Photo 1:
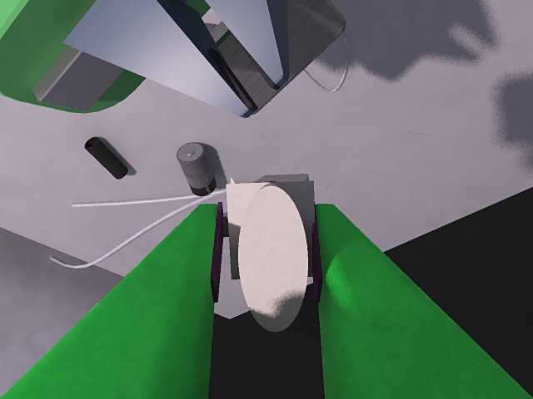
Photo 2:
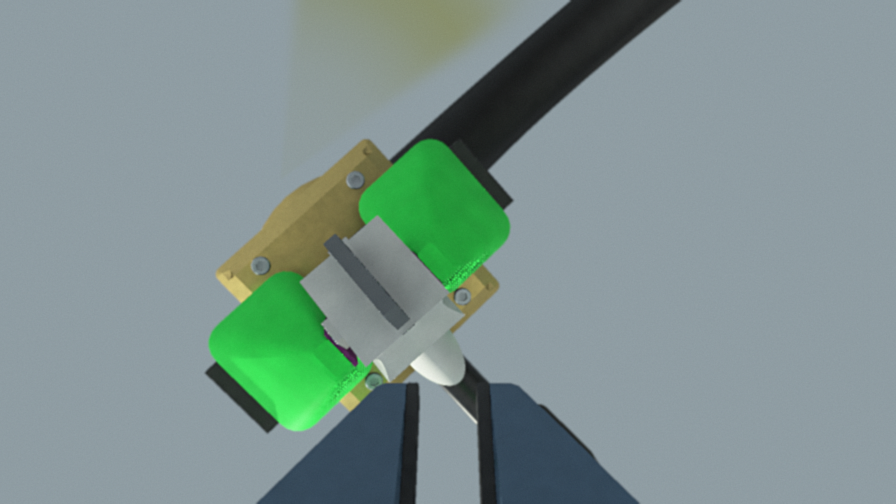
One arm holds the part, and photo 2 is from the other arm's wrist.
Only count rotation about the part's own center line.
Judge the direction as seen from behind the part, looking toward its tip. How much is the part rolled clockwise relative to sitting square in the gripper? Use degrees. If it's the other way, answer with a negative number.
-2
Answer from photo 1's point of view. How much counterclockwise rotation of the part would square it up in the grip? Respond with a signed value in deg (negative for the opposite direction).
-2
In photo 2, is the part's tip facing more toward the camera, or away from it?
Toward
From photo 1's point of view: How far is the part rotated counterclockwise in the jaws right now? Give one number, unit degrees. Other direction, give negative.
2
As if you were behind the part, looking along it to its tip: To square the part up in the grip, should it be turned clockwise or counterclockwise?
Clockwise
